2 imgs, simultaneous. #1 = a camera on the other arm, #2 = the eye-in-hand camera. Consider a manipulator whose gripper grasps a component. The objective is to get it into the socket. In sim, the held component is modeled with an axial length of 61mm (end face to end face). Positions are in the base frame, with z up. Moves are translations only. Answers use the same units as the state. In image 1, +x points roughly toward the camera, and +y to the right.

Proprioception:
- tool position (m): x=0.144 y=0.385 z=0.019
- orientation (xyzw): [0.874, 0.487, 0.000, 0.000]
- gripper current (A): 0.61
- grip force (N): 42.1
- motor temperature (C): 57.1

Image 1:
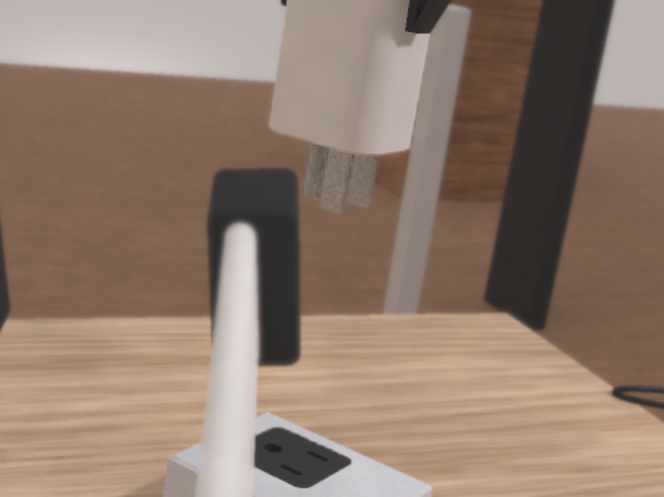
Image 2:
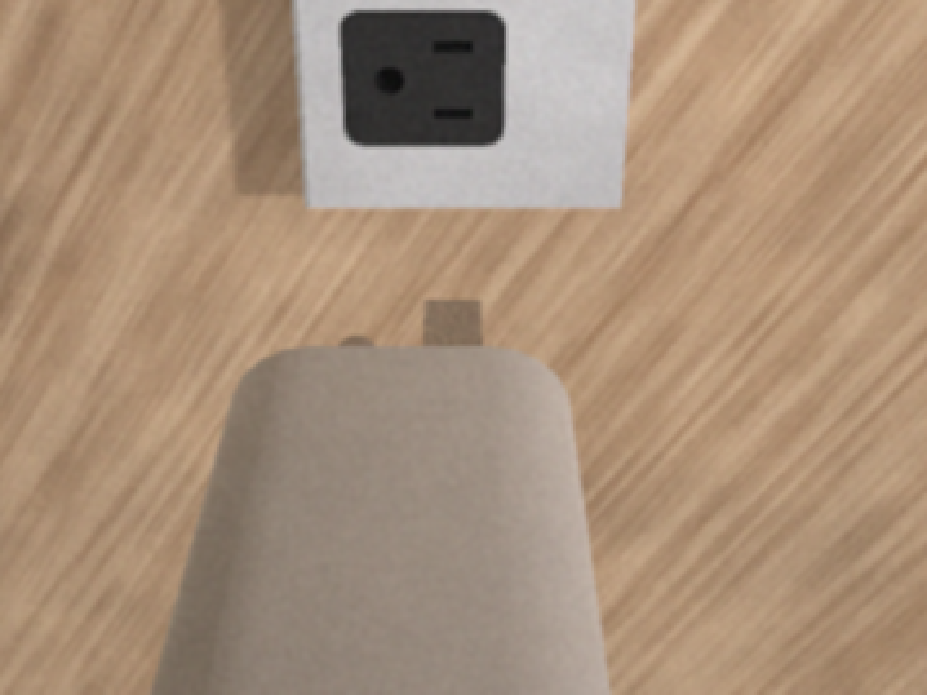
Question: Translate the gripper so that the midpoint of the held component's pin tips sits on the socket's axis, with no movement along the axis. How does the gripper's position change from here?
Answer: x=0.000 y=0.000 z=0.000
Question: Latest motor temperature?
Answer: 57.1 C
